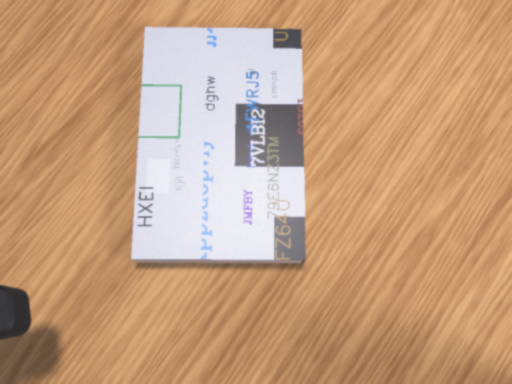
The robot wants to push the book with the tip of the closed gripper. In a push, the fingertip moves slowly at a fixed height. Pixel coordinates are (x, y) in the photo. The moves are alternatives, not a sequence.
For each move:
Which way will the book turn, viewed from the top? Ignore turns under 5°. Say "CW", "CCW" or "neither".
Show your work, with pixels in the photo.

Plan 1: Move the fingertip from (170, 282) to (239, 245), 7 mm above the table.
Center of mass: (221, 141)
Looking along the push, its line passes 82 mm right of the center of mass.
Pushing on the right turns it counterclockwise.
Answer: CCW

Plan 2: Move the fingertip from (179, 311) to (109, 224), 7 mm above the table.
Center of mass: (221, 141)
Looking along the push, its line passes 113 mm left of the center of mass.
Pushing on the left turns it clockwise.
Answer: CW

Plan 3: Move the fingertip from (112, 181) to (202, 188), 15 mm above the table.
Center of mass: (221, 141)
Looking along the push, its line passes 42 mm right of the center of mass.
Pushing on the right turns it counterclockwise.
Answer: CCW

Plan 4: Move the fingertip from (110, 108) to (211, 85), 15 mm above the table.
Center of mass: (221, 141)
Looking along the push, its line passes 49 mm left of the center of mass.
Pushing on the left turns it clockwise.
Answer: CW

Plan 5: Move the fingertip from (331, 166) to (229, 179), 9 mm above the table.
Center of mass: (221, 141)
Looking along the push, its line passes 33 mm left of the center of mass.
Pushing on the left turns it clockwise.
Answer: CW
